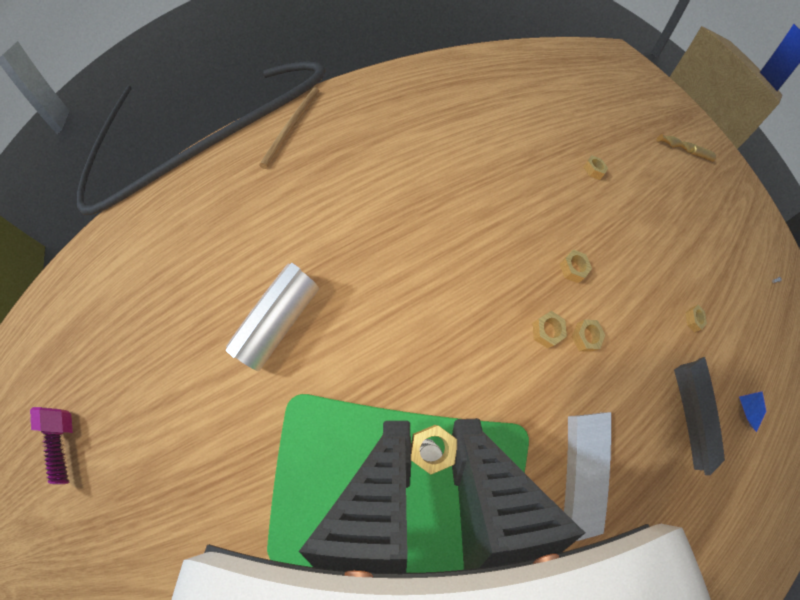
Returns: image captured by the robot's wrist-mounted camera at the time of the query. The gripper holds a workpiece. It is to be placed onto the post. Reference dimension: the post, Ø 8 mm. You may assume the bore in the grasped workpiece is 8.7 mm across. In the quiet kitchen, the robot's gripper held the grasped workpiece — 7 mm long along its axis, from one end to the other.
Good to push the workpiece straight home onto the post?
No. Tilt the workpiece's tail end 2.1 degrees left, pivoting on its leading end. Shift the workpiece 3.0 mm down in the image. Then push it straight on.
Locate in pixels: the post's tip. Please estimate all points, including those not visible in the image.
x=430, y=456
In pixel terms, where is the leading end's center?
x=431, y=447
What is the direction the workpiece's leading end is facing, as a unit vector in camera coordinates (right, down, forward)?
[-0.05, 0.35, 0.94]
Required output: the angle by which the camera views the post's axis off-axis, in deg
11.1 degrees
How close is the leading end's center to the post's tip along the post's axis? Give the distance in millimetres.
Hard to tell when looking along the axis: about 0 to 5 mm. A look from the side would settle it.
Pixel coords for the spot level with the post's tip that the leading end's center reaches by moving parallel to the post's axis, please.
x=430, y=447
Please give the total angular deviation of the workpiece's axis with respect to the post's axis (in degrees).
2.8 degrees
